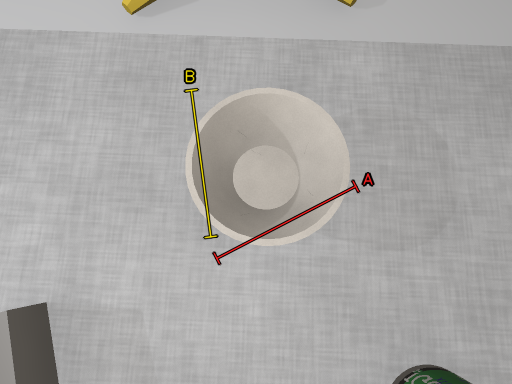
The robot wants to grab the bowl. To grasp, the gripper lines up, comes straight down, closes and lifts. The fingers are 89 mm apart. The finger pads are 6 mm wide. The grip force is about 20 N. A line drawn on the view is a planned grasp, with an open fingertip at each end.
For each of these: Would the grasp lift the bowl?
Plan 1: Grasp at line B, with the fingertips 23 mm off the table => No
